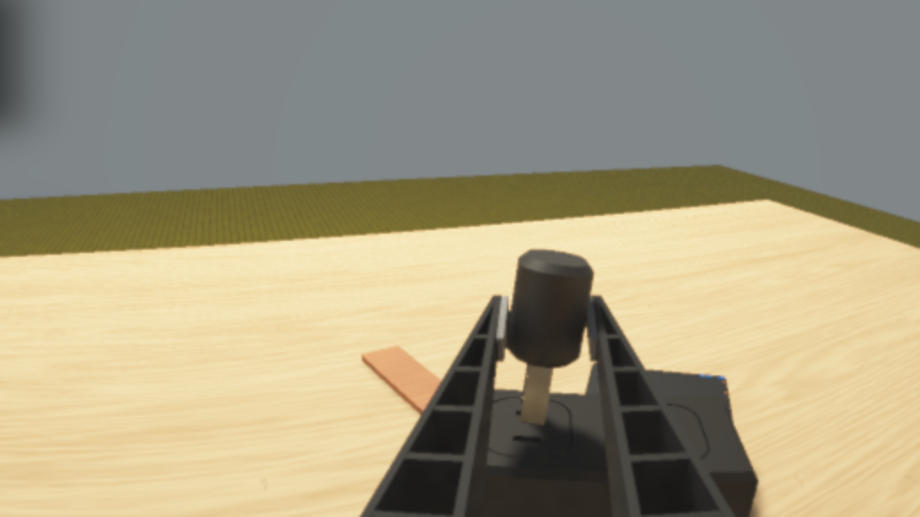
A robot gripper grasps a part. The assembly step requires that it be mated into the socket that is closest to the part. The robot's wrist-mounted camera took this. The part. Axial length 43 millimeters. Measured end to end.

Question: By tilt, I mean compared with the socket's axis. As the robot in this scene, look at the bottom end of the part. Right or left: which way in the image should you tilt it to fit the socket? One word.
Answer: right
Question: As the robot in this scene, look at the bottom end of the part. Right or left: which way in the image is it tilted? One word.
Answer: left
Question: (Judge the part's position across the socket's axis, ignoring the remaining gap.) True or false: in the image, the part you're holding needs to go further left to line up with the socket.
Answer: True
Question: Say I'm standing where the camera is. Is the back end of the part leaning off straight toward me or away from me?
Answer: Away
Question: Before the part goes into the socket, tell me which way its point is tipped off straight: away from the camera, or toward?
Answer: Toward
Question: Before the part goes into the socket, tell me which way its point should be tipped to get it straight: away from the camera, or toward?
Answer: Away
